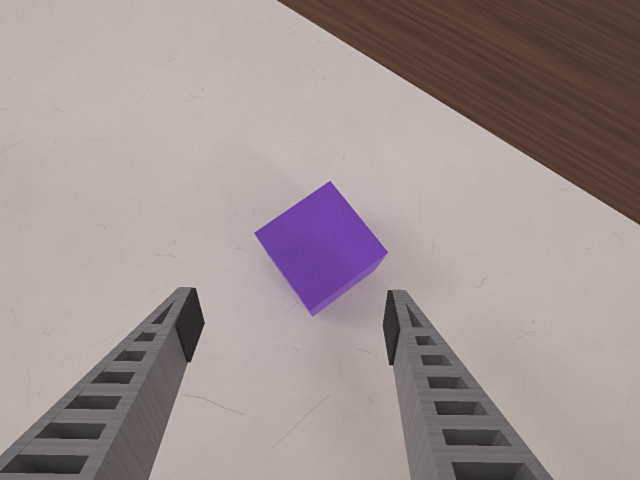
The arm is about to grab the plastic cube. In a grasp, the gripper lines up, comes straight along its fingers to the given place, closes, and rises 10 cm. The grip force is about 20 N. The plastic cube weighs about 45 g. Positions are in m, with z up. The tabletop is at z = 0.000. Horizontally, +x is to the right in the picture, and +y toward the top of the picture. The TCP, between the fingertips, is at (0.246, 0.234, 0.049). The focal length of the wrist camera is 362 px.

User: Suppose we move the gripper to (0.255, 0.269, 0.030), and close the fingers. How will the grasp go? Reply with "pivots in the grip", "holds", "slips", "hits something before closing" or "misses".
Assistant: holds

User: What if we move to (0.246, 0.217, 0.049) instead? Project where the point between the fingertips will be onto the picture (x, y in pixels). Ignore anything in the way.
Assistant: (291, 358)

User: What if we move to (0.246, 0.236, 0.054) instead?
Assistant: (291, 299)
